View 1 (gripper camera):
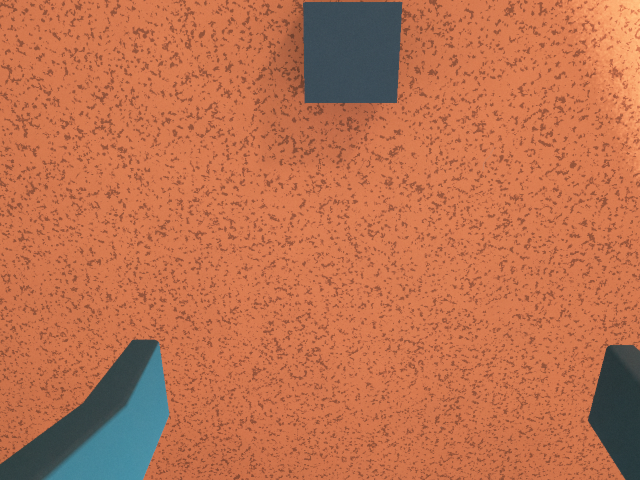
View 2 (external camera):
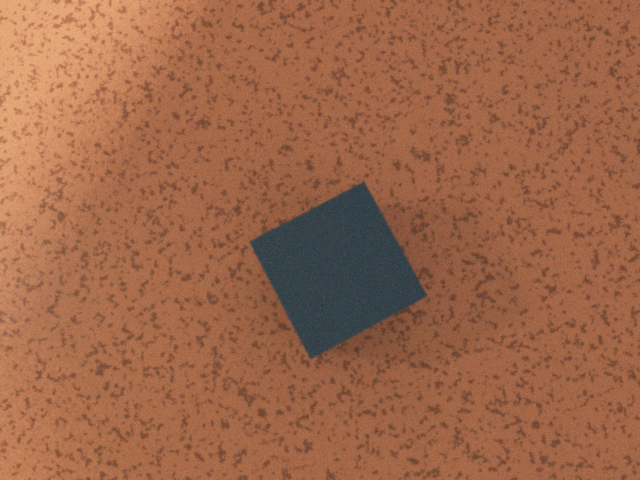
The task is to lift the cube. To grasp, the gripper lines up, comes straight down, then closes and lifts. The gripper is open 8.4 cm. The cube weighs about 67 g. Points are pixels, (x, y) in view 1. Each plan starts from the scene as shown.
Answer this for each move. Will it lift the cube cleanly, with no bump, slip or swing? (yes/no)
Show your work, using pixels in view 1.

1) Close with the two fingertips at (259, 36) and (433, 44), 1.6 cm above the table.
Way in: clear.
The fingers overlap it by 2.6 cm from their tips.
Width at the pads: 4.2 cm
Once gripped, the pads press on it head-on.
Weight: about 67 g
Center of mass: (350, 50), 0.4 cm horizontally from the middle of where it's gripped
The pads can hold that.
Answer: yes

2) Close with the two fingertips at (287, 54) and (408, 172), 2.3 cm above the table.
Way in: clear.
The fingers overlap it by 1.9 cm from their tips.
They only catch its edge, so the first finger pushes it aside.
Answer: no

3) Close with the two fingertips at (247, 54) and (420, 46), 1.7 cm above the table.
Way in: clear.
The fingers overlap it by 2.6 cm from their tips.
Width at the pads: 4.2 cm
Once gripped, the pads press on it head-on.
Weight: about 67 g
Center of mass: (350, 50), 0.1 cm horizontally from the middle of where it's gripped
The pads can hold that.
Answer: yes

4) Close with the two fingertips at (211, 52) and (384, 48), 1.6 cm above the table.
Way in: a finger hits the cube at (398, 74).
Answer: no
